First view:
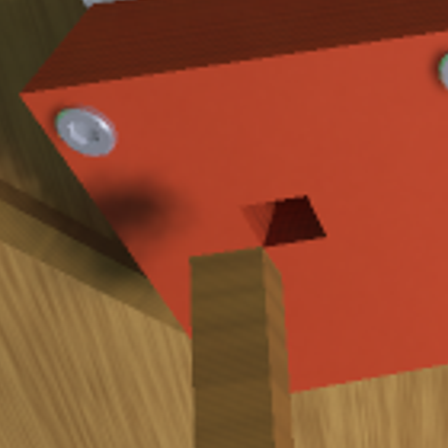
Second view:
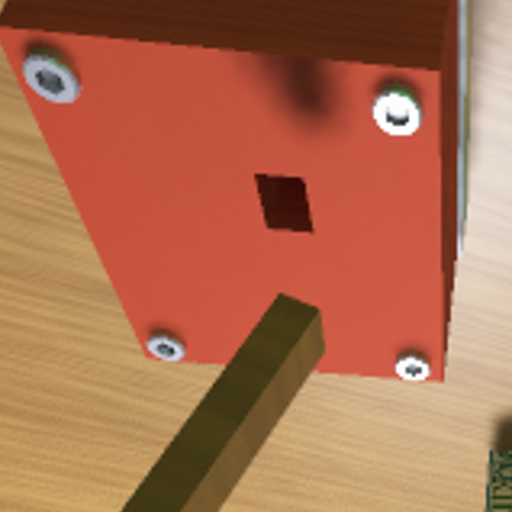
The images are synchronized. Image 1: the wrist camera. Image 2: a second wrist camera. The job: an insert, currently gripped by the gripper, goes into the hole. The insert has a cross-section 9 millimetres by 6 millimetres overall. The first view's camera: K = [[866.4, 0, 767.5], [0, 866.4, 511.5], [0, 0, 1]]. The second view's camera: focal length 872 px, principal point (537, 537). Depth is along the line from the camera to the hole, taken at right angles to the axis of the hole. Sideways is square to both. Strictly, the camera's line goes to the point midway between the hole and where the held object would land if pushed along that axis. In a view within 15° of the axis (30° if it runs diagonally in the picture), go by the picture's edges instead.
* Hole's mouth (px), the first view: (284, 222)
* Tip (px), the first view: (236, 266)
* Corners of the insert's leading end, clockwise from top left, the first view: (189, 256), (262, 246), (281, 274), (212, 285)
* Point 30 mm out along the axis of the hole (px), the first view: (252, 335)
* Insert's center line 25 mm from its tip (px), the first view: (244, 426)
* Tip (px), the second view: (303, 322)
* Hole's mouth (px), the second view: (284, 204)
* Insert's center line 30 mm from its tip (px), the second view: (184, 493)
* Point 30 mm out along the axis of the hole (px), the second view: (246, 358)
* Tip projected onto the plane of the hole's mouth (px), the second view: (328, 208)
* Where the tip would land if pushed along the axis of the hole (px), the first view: (263, 183)
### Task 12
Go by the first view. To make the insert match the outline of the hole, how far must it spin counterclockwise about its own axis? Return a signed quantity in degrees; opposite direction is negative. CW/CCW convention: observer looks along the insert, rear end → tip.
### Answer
4
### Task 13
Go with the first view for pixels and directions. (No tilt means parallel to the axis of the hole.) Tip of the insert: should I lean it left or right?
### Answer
Right.
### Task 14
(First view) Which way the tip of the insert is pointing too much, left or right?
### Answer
It points too much to the left.
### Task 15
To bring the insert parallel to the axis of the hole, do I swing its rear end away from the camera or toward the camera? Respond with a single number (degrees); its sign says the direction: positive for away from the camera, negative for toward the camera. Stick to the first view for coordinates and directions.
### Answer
-15
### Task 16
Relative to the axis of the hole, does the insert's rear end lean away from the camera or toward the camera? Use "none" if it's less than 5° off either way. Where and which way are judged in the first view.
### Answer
Away
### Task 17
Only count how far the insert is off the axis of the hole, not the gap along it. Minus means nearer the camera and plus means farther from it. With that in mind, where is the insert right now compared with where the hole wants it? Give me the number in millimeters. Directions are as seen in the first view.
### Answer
-5 mm
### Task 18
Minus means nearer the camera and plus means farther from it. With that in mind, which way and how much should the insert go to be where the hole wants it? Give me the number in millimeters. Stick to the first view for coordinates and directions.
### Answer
+5 mm
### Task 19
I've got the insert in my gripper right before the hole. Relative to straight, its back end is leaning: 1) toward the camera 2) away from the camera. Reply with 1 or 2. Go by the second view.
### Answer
2
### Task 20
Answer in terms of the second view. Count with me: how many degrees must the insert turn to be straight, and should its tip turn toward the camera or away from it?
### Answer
8 degrees, away from the camera.
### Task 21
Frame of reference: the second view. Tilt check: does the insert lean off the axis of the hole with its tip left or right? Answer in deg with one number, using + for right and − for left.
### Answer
18
